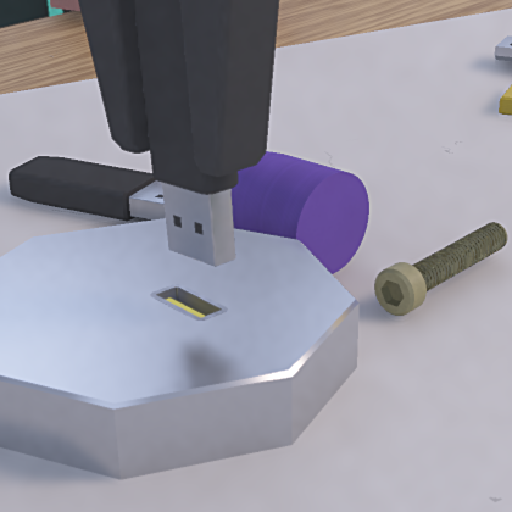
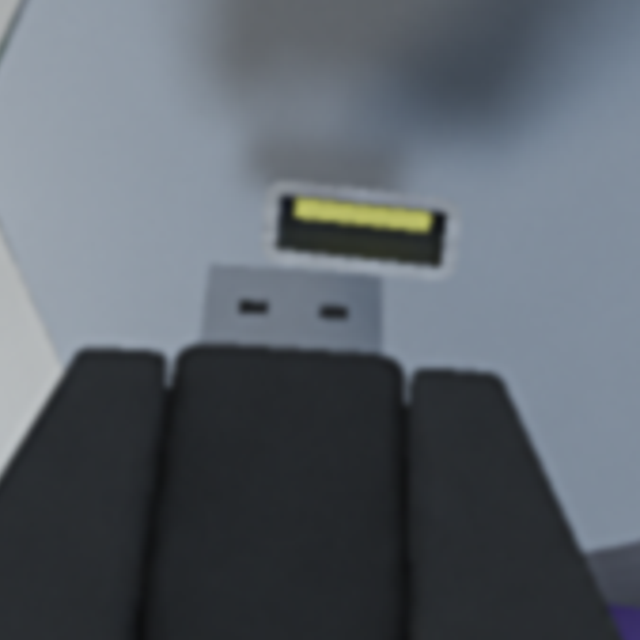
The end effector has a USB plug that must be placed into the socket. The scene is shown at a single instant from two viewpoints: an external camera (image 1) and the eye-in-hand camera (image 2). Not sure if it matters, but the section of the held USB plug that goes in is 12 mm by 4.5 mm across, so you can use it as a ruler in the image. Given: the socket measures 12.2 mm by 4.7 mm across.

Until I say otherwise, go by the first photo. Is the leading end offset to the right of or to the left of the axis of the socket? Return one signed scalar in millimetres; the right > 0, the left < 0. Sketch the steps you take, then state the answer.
Leading end at (202, 255), socket at (188, 302)
Gap along the axis ≈ 9.6 mm
Pushed straight in, it lands at (204, 308)
Its miss has a component of 15.6 px to the right
Scale that way ≈ 6.0 px/mm
Offset = 15.6 / 6.0 = 2.6 mm
Answer: 2.6
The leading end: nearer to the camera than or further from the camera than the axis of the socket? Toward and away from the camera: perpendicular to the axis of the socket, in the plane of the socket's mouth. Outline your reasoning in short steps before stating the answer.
The first photo: leading end at (202, 255), socket at (188, 302)
The second photo: leading end at (294, 295), socket at (361, 231)
Let g be the gap along the axis, d the offset away from the first photo's camera, and s the offset to the right in the first photo
s ≈ 2.6 mm
In the first photo it looks 7.4 mm out along the axis: 0.9 g + 0.43 d = 7.4
In the second photo it looks -3.8 mm across the axis (right is positive): 0.82 d - 0.57 s = -3.8
Solving: g = 9.6 mm, d = -2.8 mm
Answer: Nearer
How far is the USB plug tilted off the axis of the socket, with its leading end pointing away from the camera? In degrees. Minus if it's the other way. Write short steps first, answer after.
Leading end at (202, 255)
30 mm back along its center line: (184, 63)
If it were straight, that would be at (193, 66)
The difference has a component of 3.1 px further from the camera
At about 1.84 px/mm, that's 3.1 / 1.84 = 1.7 mm
Its back end leans asin(1.7 / 30) = 3° that way, so its leading end points nearer to the camera
Answer: -3
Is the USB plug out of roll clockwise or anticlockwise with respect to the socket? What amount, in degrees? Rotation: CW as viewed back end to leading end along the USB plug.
Anticlockwise, 1°
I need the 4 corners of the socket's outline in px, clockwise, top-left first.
(155, 294), (176, 286), (222, 309), (200, 318)
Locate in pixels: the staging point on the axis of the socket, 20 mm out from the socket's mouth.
(182, 187)
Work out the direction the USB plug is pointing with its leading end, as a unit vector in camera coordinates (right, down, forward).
[0.05, 0.86, 0.51]
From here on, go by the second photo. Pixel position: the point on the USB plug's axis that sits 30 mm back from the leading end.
(278, 559)
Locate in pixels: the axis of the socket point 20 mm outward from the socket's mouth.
(337, 377)
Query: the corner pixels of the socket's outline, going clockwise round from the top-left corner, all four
(278, 193), (448, 211), (442, 268), (274, 250)
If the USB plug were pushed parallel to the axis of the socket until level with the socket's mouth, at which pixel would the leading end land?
(308, 229)
